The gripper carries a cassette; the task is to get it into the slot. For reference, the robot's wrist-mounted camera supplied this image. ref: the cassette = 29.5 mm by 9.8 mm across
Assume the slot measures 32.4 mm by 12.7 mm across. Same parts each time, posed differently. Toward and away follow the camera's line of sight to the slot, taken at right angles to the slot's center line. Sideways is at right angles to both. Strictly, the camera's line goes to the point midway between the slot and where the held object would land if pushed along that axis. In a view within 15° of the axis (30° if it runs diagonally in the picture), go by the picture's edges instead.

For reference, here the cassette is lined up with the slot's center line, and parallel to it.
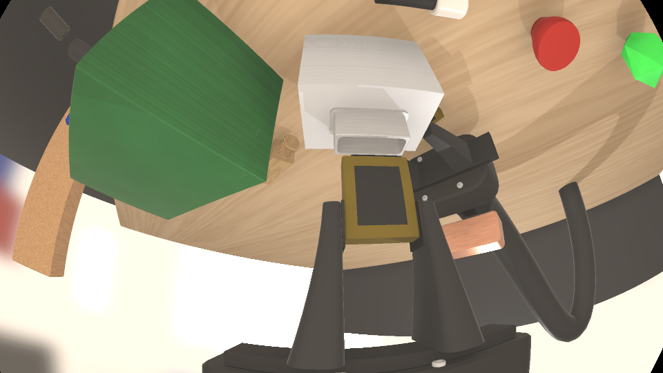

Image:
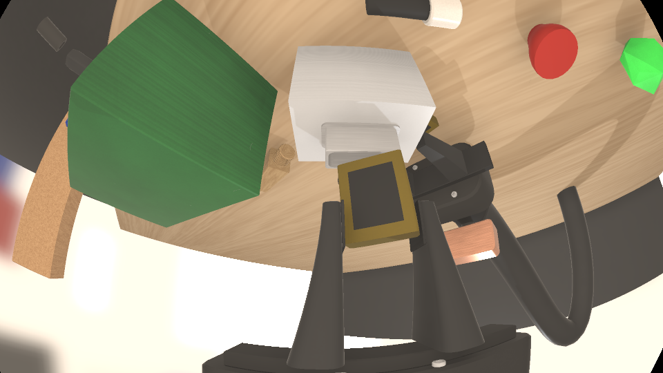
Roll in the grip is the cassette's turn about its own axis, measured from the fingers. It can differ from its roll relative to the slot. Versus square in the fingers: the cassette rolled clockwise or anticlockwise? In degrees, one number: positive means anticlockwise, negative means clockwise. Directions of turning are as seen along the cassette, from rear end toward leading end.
24
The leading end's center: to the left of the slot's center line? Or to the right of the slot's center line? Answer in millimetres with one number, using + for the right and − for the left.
3.6
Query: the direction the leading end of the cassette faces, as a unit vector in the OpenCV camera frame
[-0.05, -0.90, 0.43]
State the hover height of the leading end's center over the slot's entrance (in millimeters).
4.3

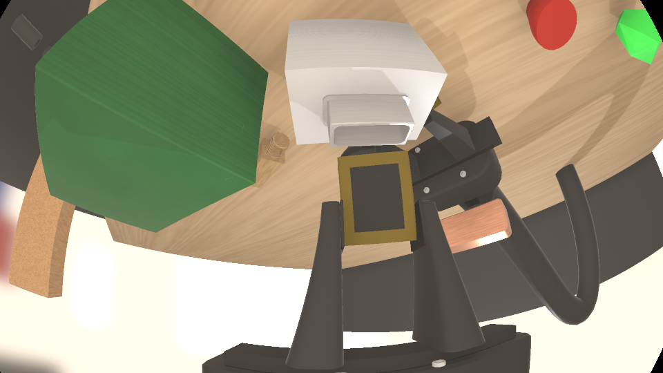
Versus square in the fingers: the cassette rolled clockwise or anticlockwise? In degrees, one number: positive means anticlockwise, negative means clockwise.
11
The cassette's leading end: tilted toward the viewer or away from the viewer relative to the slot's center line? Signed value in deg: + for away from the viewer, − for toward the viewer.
-17
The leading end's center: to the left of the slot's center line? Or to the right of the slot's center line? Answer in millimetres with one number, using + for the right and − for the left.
-1.7
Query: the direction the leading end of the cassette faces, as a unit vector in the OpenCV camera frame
[-0.06, -0.99, 0.13]
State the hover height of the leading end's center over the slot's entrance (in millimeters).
7.1

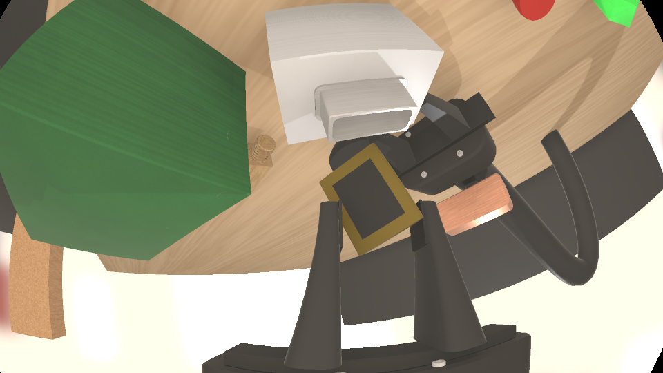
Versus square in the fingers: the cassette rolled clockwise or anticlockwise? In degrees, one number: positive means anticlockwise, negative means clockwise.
30
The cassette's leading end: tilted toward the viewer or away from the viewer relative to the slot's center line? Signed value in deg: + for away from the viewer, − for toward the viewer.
-6
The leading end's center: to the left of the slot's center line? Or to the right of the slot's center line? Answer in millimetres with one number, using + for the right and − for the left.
-15.5
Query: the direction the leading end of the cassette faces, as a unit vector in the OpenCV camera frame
[-0.45, -0.83, 0.33]
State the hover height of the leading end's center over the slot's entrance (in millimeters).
4.6

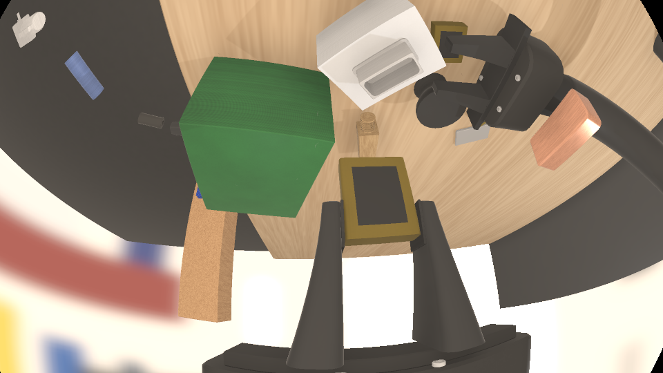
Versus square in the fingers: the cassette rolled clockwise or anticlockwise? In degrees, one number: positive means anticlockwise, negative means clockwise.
0
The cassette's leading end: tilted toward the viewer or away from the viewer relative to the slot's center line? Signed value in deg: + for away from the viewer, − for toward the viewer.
0
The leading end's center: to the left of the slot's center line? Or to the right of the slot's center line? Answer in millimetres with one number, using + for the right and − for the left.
-22.5
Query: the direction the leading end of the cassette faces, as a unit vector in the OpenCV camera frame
[-0.04, -0.89, 0.46]
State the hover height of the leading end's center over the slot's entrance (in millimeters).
49.2
